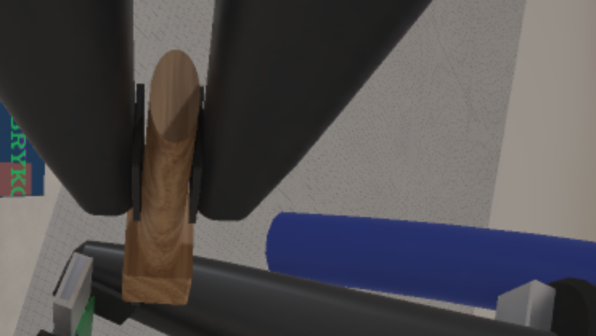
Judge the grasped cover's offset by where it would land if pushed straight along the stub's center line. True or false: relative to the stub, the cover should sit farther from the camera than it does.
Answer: False
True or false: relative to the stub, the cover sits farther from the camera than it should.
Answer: True
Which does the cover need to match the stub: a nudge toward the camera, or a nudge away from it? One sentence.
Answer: It needs a nudge toward the camera.
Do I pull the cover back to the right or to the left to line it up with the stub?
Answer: left
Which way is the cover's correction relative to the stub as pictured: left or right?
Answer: Left
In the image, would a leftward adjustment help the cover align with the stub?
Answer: Yes
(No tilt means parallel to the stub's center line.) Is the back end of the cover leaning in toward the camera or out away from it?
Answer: away
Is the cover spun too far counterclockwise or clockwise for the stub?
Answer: Counterclockwise
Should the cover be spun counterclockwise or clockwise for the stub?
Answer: Clockwise
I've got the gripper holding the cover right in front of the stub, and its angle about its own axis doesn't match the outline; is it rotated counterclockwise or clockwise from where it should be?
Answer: It's rotated 16° counterclockwise from where it should be.
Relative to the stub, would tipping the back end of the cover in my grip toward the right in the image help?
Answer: Yes
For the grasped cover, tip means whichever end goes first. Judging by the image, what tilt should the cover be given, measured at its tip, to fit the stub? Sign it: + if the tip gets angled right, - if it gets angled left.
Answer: -3°
